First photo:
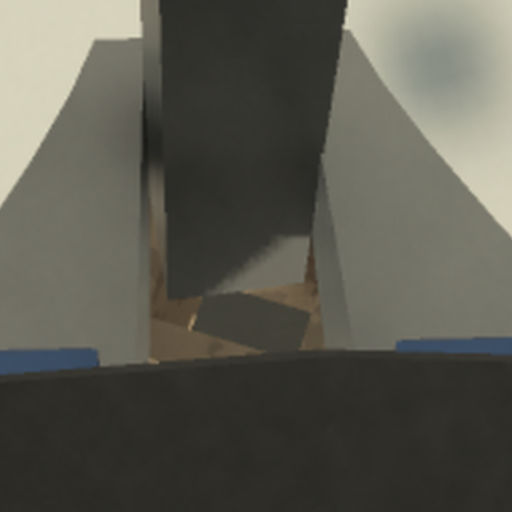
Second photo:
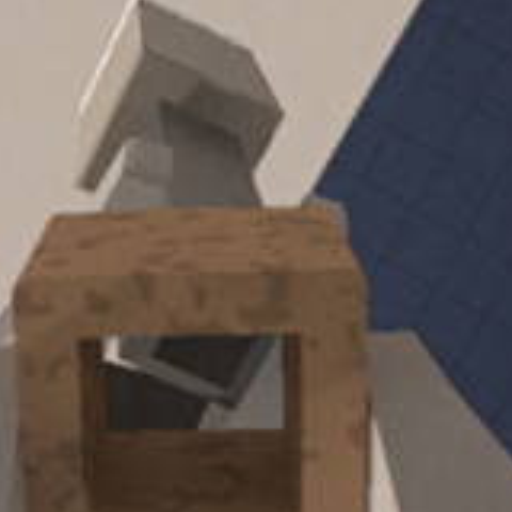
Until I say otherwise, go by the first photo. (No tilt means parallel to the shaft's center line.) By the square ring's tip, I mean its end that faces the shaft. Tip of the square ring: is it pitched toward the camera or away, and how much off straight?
Toward, 4.1°
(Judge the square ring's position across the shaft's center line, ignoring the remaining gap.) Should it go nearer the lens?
Yes
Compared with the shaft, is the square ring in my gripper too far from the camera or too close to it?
It's too far from the camera.
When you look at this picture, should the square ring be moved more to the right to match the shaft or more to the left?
left
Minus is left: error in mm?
1.6 mm
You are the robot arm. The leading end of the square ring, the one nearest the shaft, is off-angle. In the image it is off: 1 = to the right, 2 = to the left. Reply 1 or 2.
2
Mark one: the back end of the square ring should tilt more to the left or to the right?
left
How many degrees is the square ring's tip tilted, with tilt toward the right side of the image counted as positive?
-3.9°
